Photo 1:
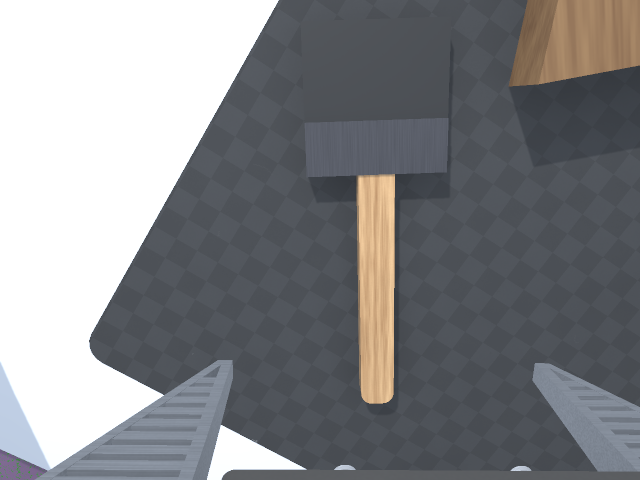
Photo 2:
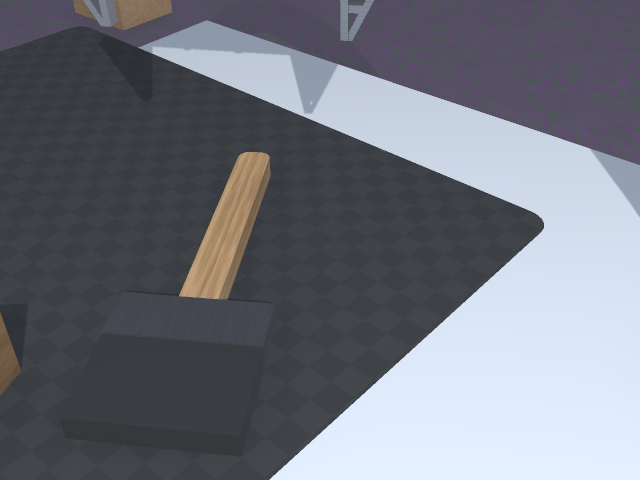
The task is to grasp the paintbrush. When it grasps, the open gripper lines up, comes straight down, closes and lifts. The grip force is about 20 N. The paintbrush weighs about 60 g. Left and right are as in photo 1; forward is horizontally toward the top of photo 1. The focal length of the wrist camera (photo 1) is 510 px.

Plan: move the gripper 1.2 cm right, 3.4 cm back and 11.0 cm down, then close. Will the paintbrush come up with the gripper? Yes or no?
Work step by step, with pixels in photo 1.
Open fingertips: (287, 322) and (463, 324)
Their height above the table: 0.7 cm
Way in: clear.
The fingers overlap it by 0.5 cm from their tips.
Width at the pads: 1.7 cm
Once gripped, the pads press on it head-on.
Weight: about 60 g
Center of mass: (375, 171), 8.2 cm horizontally from the middle of where it's gripped
The pads can hold that.
Answer: Yes
